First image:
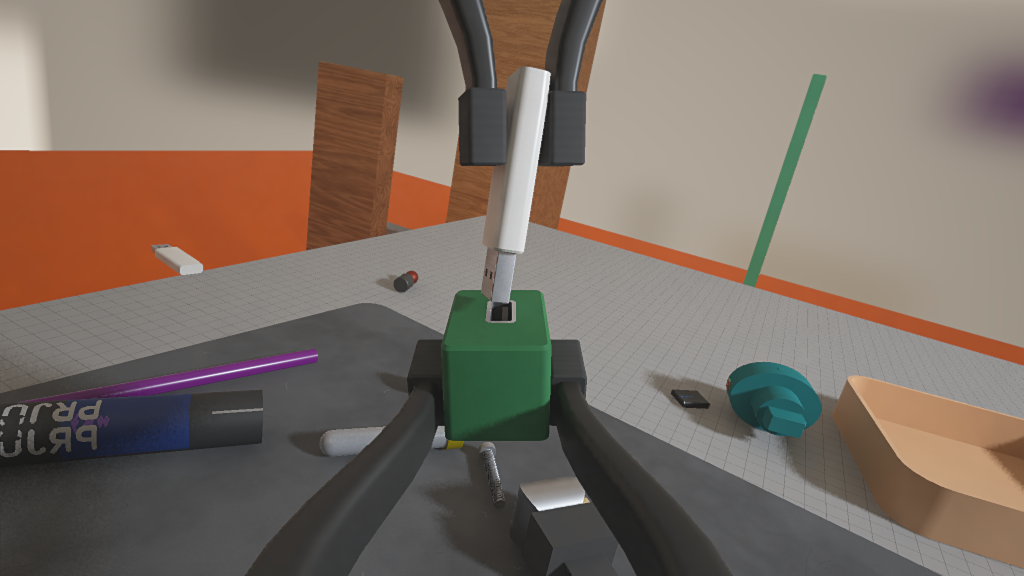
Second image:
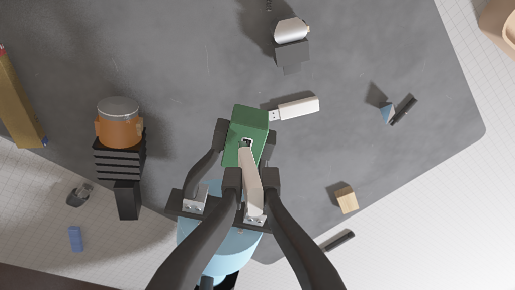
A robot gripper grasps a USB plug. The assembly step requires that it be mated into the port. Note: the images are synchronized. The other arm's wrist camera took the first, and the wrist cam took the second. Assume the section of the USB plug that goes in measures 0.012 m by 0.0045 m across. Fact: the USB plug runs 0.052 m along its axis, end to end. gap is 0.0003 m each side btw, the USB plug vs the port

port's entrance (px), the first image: (501, 311)
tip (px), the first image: (494, 298)
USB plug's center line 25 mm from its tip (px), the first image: (510, 194)
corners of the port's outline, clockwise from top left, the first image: (491, 301), (511, 301), (511, 321), (489, 321)
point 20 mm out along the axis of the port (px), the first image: (500, 230)
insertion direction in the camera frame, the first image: [0.00, 0.94, 0.33]
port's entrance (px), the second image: (245, 147)
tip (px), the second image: (242, 149)
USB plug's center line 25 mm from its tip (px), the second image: (247, 171)
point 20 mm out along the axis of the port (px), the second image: (242, 168)
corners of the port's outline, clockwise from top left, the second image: (243, 138), (251, 140), (247, 156), (239, 154)
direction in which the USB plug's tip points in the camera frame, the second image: [-0.16, -0.43, 0.89]
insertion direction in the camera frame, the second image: [0.04, -0.58, 0.81]
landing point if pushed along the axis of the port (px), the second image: (242, 146)
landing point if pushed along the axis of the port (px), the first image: (494, 311)
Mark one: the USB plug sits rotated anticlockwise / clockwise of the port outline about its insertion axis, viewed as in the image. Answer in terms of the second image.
anticlockwise
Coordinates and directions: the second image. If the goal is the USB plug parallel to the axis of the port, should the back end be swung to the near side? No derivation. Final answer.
no
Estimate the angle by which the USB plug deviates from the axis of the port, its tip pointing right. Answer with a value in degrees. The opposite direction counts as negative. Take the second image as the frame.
-10
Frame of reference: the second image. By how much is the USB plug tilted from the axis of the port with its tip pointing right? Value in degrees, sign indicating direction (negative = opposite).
-10
